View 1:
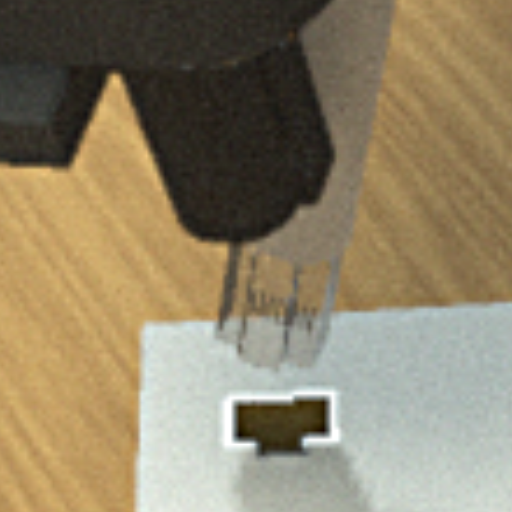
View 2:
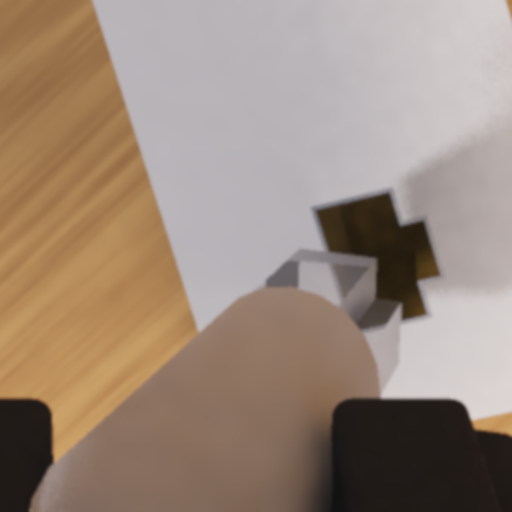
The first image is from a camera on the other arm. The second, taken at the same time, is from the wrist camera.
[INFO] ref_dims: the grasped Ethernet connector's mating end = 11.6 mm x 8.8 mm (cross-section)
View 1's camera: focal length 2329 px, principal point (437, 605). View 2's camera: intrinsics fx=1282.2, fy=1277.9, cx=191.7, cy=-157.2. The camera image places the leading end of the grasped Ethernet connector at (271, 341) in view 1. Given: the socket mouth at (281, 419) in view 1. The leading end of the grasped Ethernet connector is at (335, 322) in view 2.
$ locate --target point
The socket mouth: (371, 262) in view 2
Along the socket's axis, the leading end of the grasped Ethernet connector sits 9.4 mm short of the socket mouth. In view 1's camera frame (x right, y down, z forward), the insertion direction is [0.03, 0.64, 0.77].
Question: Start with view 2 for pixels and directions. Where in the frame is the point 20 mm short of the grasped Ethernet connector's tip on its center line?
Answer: (272, 402)
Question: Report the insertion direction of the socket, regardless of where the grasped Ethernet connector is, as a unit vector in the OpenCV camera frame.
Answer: [0.14, -0.10, 0.98]
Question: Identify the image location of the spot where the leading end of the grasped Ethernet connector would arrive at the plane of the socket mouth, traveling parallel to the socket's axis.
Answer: (338, 273)
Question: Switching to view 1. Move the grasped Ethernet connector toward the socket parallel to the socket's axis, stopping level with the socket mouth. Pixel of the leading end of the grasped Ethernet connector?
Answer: (278, 399)
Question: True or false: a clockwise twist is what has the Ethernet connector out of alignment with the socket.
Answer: True
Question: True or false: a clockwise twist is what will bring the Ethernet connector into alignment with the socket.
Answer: False
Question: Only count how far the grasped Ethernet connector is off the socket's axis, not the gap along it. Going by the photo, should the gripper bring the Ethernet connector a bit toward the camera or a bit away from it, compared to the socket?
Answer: A bit toward the camera, 3.2 mm.
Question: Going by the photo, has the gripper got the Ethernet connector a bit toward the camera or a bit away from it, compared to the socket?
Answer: A bit away from the camera, 3.2 mm.
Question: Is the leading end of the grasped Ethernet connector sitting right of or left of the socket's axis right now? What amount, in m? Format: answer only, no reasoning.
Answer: 0.0001 m left
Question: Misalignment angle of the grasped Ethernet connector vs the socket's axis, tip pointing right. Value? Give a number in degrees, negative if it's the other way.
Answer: -13.2
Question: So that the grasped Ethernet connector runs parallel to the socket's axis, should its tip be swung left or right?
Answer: Right
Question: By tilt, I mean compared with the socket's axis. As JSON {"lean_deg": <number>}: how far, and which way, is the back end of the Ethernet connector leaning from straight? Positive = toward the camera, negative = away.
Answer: {"lean_deg": -6.8}
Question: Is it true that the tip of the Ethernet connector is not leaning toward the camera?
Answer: No
